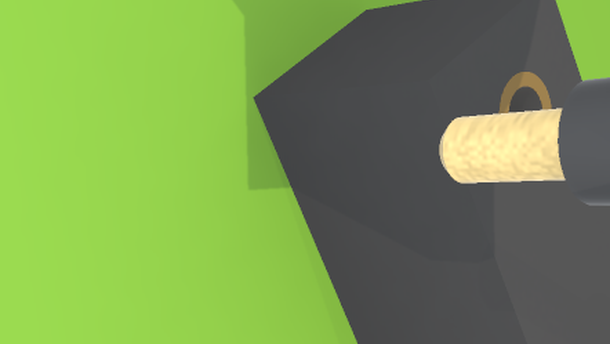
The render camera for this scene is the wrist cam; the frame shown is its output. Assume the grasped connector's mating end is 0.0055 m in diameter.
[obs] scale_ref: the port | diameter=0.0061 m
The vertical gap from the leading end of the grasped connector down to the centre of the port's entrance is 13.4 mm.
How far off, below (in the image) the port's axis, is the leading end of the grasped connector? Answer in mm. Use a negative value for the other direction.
+3.1

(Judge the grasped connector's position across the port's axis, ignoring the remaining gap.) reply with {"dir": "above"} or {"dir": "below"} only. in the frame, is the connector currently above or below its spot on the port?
{"dir": "below"}

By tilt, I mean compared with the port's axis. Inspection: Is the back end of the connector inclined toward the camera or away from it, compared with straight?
The back end is inclined 2.7° away from the camera.

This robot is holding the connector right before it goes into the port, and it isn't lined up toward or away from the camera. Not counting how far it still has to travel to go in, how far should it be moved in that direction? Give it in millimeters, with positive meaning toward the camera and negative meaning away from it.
-31.4 mm

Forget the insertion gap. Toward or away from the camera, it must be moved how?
Away from the camera

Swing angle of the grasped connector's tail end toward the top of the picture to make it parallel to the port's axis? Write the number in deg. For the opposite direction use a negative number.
-1.4
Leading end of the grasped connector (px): (453, 150)
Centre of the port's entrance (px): (525, 114)
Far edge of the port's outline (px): (542, 113)
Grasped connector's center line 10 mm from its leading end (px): (578, 143)
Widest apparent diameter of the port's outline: 56 px
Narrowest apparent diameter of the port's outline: 34 px
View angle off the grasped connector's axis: 57.7°
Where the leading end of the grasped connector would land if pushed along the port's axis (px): (323, 154)
